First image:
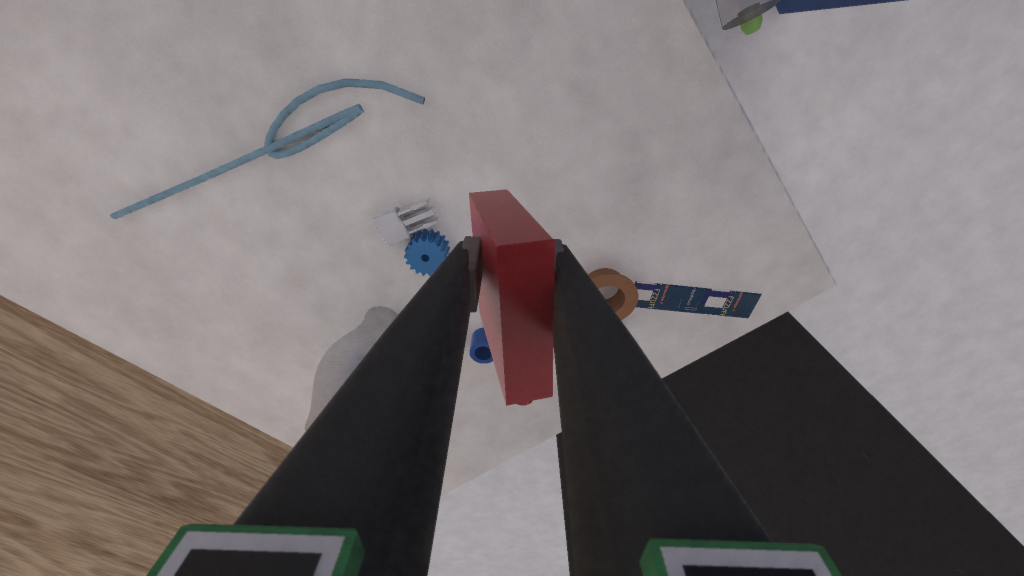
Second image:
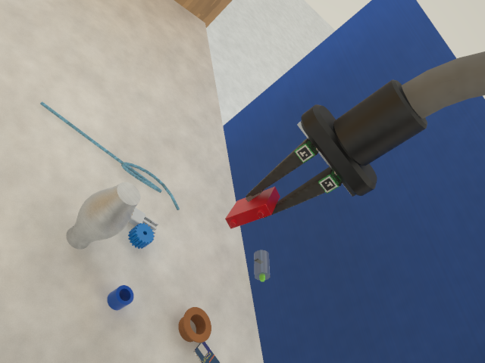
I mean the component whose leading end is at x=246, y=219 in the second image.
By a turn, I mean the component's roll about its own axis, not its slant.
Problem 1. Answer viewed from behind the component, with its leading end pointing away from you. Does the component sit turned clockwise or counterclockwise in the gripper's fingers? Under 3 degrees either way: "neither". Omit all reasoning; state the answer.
Counterclockwise
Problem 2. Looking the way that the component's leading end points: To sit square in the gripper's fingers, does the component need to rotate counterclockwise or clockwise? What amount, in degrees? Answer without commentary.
Clockwise, 13.4 degrees
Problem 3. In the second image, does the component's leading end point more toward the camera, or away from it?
Toward
